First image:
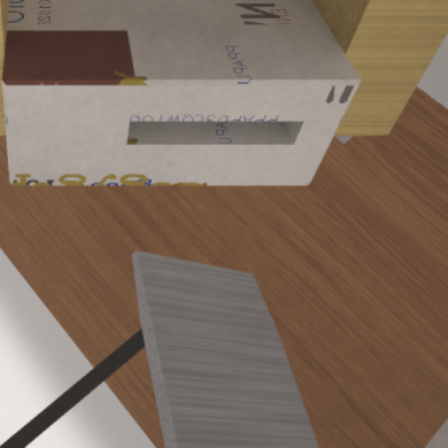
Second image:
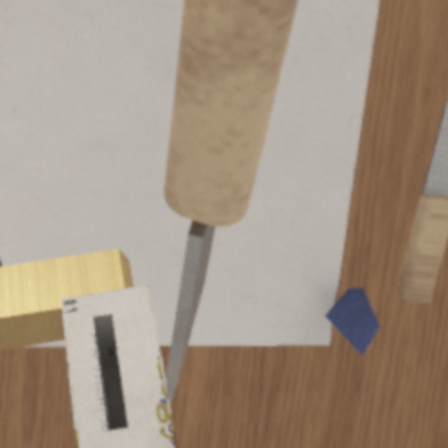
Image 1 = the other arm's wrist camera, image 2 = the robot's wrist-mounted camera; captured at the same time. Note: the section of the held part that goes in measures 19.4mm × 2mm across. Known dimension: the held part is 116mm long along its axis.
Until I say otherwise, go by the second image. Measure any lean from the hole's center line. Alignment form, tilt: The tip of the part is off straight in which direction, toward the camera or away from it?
The tip is off straight by 5° toward the camera.
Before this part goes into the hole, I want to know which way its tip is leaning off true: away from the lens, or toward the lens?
Toward the lens
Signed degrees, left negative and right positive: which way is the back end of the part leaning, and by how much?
+4°
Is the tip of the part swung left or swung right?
It's swung left.
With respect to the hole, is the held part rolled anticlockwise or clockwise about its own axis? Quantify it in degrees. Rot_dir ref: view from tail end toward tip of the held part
clockwise, 26 degrees
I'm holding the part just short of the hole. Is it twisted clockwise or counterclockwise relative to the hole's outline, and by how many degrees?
Clockwise, 26 degrees.
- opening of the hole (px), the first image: [213, 133]
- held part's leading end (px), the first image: [194, 264]
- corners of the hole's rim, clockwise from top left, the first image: [129, 121], [304, 121], [294, 144], [126, 144]
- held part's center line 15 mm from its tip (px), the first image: [227, 381]
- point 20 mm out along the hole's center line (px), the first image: [253, 268]
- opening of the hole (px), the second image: [109, 370]
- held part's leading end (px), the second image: [182, 349]
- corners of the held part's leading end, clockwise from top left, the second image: [192, 302], [198, 303], [171, 401], [165, 399]
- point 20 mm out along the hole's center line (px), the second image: [104, 333]
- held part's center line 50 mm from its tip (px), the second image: [209, 197]
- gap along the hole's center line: 10 mm
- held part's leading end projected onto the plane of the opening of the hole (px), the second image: [181, 367]
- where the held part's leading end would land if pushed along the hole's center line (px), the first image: [181, 203]
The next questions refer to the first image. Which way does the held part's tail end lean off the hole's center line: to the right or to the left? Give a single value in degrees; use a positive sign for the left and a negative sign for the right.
-3
